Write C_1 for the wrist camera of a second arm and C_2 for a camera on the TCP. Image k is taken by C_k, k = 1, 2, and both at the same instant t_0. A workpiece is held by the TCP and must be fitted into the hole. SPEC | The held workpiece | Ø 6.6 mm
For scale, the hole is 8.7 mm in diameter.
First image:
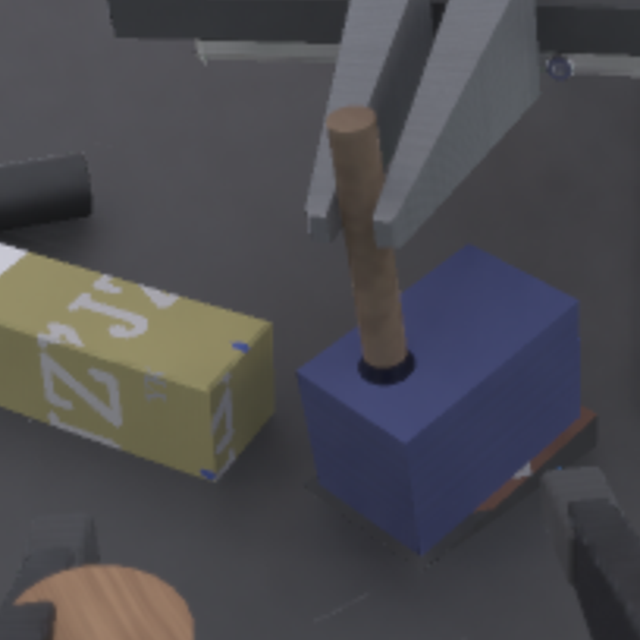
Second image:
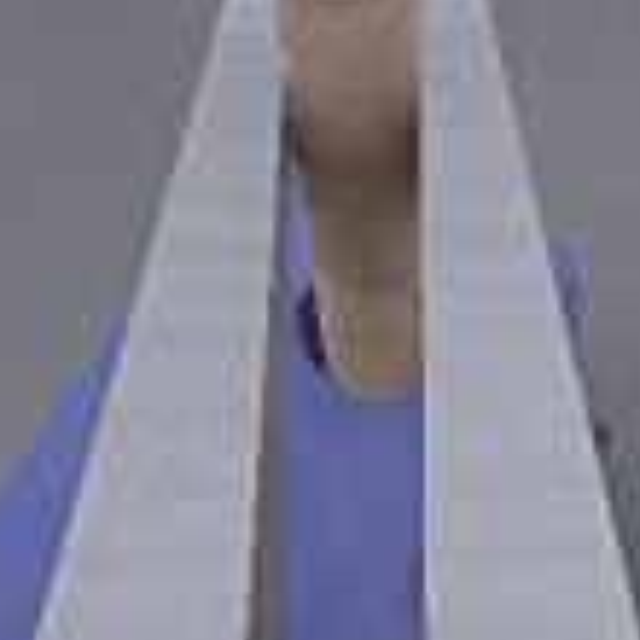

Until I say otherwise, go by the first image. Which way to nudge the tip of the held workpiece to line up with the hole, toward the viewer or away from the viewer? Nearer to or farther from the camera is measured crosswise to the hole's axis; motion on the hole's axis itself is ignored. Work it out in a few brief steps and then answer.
The first image: tip at (385, 352), hole at (386, 365)
The second image: tip at (380, 346), hole at (367, 317)
Let g be the gap along the axis, d the offset away from the first image's camera, and s the offset to the right in the first image
s ≈ 0.0 mm
In the first image it looks 1.9 mm out along the axis: 0.73 g + 0.69 d = 1.9
In the second image it looks -1.7 mm out along the axis: 0.47 g - 0.86 d - 0.21 s = -1.7
Solving: g = 0.5 mm, d = 2.2 mm
Final answer: Toward
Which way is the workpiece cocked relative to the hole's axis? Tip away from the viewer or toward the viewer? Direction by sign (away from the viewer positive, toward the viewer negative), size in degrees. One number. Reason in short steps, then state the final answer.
Tip at (385, 352)
30 mm back along its center line: (360, 184)
If it were straight, that would be at (361, 189)
The difference has a component of 4.7 px away from the viewer
At about 4.36 px/mm, that's 4.7 / 4.36 = 1.1 mm
Its back end leans asin(1.1 / 30) = 2° that way, so its tip points toward the viewer
Final answer: -2
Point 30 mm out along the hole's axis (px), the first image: (363, 201)
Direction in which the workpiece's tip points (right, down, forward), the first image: [0.12, 0.83, 0.55]
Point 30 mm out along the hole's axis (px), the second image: (329, 17)
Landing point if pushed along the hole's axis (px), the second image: (380, 349)
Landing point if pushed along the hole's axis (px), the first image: (385, 354)
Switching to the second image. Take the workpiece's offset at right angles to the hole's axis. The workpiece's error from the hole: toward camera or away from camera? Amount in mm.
Toward camera, 2.2 mm.
